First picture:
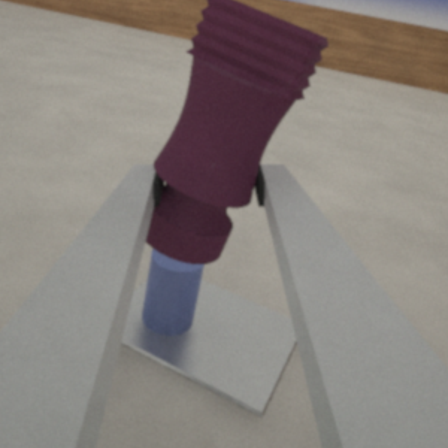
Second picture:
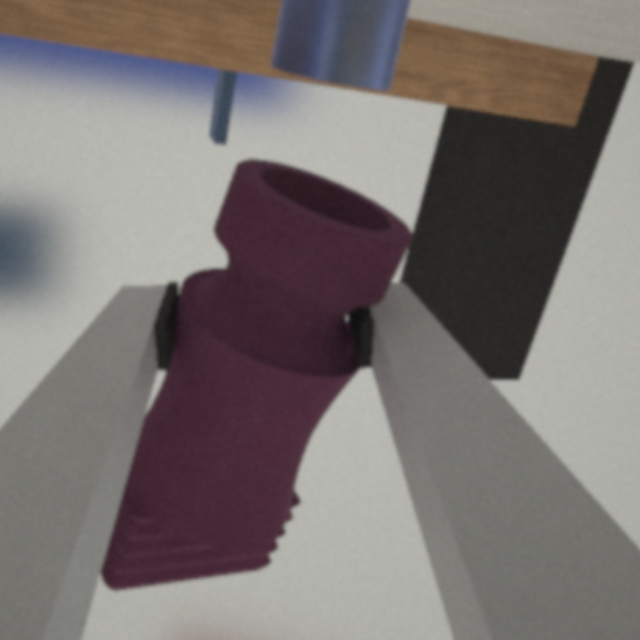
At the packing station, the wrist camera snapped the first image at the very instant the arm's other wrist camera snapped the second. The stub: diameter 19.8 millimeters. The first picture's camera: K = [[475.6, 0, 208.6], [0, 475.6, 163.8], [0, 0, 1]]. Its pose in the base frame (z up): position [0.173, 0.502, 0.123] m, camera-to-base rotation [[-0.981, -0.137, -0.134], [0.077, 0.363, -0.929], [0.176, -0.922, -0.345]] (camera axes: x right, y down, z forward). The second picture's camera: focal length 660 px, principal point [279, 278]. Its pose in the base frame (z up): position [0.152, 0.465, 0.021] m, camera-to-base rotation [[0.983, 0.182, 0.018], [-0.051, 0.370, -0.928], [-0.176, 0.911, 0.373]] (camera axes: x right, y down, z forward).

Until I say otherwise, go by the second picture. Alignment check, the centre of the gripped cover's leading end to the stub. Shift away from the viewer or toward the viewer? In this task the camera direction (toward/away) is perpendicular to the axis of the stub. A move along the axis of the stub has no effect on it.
away
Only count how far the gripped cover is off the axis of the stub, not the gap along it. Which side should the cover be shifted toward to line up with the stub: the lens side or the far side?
the far side
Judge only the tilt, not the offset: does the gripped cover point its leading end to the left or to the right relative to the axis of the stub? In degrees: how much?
right, 10.8°
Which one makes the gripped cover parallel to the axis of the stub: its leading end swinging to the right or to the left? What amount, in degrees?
left, 10.8°
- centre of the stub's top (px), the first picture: [178, 256]
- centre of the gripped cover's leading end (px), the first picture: [179, 237]
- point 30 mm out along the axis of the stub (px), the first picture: [191, 181]
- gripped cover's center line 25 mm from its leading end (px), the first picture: [207, 169]
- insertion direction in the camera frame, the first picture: [-0.18, 0.92, 0.35]
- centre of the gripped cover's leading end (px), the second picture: [325, 197]
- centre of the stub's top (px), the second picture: [330, 77]
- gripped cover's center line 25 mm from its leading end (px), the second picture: [267, 335]
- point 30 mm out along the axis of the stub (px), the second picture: [296, 248]
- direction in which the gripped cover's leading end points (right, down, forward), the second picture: [0.36, -0.86, -0.36]
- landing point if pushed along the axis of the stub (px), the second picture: [348, 89]
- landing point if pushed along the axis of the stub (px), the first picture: [172, 279]
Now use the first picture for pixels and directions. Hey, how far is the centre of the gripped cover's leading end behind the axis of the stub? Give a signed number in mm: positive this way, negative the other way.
-15
